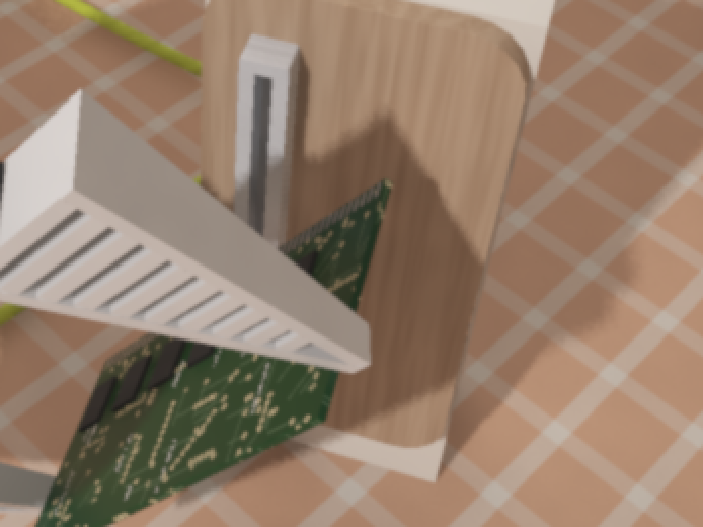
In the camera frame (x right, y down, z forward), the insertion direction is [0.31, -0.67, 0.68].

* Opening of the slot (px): [254, 251]
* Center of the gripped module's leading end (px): [232, 281]
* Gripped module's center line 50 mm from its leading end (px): [152, 498]
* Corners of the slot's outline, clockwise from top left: [254, 77], [272, 81], [254, 387], [240, 383]
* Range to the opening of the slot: 27.9 cm
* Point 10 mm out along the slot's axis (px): [239, 288]
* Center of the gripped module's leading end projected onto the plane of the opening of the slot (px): [247, 245]
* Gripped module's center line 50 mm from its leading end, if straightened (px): [143, 495]

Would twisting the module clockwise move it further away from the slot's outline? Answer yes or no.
Yes

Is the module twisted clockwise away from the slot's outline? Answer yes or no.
Yes

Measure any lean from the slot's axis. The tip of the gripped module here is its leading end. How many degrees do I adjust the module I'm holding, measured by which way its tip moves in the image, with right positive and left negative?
2°

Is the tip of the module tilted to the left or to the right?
The tip is tilted to the left.

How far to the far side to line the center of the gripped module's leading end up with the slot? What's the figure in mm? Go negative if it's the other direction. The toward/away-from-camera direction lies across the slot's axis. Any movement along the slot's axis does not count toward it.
1
